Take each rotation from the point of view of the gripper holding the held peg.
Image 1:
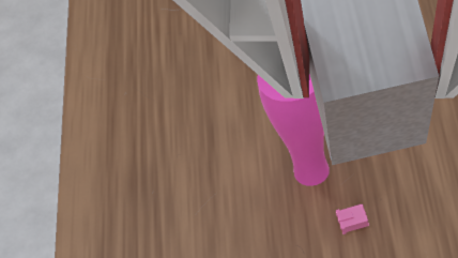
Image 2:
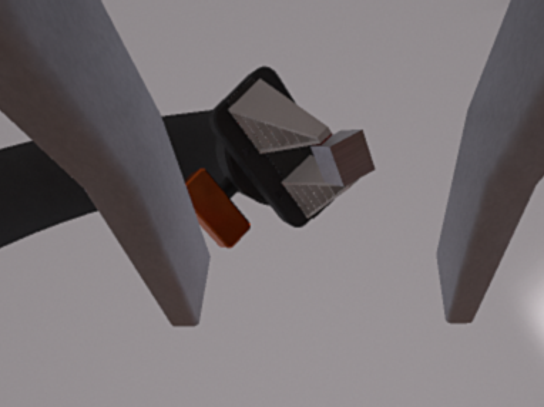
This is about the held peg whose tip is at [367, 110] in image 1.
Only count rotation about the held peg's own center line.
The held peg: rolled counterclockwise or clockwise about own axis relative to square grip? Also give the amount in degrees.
Counterclockwise, 14 deg
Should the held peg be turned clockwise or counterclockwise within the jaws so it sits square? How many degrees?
Clockwise, 14 deg
